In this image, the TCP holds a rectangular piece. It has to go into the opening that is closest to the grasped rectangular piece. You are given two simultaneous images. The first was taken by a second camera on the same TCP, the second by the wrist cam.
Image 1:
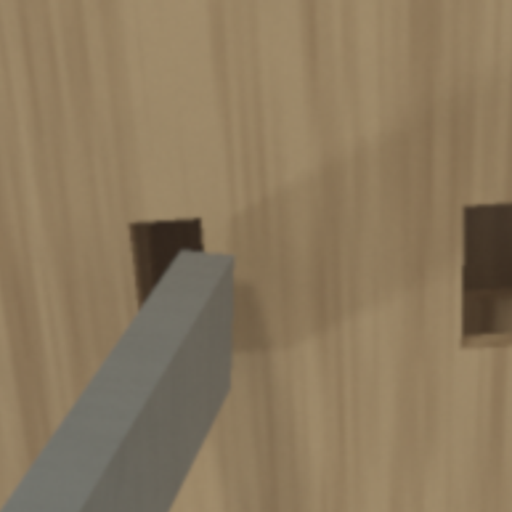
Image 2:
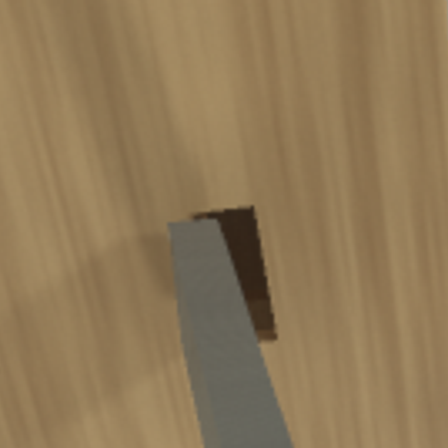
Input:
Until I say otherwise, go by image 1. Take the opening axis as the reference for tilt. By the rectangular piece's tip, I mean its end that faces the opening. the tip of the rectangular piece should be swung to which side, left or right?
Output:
left
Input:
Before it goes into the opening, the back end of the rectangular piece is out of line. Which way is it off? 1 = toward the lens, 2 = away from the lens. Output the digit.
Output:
2
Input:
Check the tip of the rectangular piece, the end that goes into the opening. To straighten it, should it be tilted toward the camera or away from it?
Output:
Away from it
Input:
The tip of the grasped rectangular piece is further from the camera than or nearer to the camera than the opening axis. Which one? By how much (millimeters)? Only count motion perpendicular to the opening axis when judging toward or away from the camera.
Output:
0.3 mm further
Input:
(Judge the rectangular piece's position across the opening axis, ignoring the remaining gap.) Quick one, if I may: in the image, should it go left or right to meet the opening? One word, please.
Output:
left
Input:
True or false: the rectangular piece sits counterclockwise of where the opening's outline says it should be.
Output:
False.
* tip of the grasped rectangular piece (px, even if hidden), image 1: [208, 318]
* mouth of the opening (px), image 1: [172, 297]
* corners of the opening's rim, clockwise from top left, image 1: [128, 222], [201, 217], [214, 369], [145, 372]
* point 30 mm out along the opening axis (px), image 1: [148, 399]
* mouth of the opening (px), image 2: [234, 279]
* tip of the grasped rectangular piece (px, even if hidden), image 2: [198, 280]
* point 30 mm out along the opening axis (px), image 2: [226, 374]
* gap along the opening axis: 3.1 mm
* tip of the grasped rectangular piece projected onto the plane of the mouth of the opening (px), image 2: [199, 271]
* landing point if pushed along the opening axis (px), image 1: [210, 308]
